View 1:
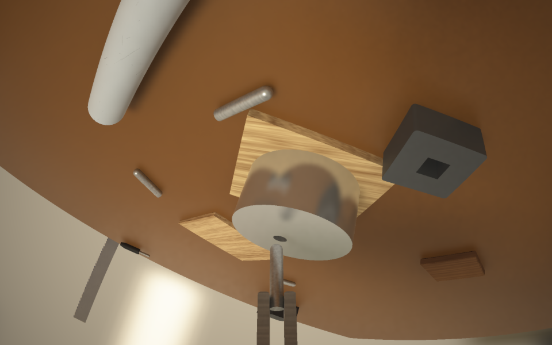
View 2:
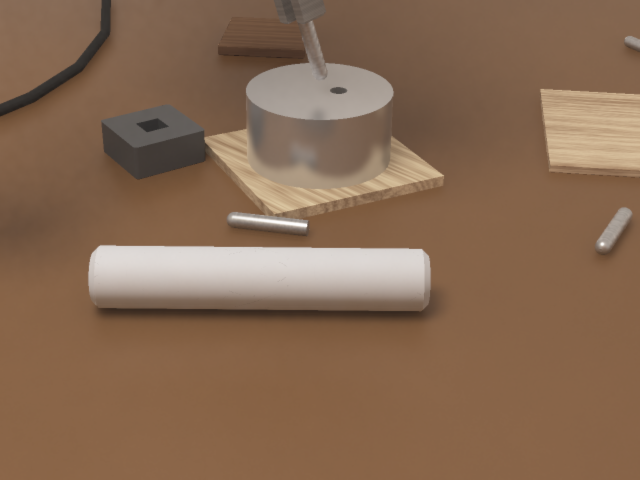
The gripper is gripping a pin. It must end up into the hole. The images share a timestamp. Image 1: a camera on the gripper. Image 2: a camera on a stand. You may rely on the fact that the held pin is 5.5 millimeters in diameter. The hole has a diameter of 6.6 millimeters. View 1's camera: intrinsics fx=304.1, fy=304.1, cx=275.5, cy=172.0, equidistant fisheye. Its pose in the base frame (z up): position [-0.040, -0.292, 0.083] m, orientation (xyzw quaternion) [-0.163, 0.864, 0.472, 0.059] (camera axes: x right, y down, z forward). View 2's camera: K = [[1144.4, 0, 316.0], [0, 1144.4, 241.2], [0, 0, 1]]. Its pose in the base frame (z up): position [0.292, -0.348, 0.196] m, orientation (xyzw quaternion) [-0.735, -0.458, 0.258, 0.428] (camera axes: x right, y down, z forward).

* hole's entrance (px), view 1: [280, 238]
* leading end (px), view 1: [276, 244]
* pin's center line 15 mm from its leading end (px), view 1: [276, 276]
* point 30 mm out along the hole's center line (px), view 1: [262, 300]
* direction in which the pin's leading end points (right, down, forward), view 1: [0.00, -0.73, 0.69]
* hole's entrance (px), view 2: [338, 90]
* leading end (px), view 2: [322, 79]
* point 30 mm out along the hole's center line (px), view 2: [340, 12]
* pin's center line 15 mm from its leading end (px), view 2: [310, 41]
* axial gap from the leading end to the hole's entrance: 6.3 mm
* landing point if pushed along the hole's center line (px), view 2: [321, 95]
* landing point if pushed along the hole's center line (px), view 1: [280, 231]
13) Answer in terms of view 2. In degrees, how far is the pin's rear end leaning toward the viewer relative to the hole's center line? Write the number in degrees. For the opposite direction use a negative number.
-5
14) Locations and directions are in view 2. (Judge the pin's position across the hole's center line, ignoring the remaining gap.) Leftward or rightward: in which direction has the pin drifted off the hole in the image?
Leftward
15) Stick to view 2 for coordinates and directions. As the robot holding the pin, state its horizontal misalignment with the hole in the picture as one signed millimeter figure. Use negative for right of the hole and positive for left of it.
+6.1 mm
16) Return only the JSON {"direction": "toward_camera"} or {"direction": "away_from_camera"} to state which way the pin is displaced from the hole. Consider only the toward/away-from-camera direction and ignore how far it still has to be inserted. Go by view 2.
{"direction": "toward_camera"}
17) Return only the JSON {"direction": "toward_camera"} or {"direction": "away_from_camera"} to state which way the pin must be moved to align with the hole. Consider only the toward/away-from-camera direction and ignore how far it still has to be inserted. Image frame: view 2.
{"direction": "away_from_camera"}
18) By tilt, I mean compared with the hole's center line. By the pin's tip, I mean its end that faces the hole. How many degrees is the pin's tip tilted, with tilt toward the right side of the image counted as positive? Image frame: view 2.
17°
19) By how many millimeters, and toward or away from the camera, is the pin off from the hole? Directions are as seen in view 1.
8.1 mm toward the camera.
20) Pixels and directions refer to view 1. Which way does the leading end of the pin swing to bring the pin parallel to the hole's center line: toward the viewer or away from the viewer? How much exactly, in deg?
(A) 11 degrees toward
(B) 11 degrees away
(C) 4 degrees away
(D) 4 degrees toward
A
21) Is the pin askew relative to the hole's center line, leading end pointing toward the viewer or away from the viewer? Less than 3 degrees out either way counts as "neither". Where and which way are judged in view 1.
away
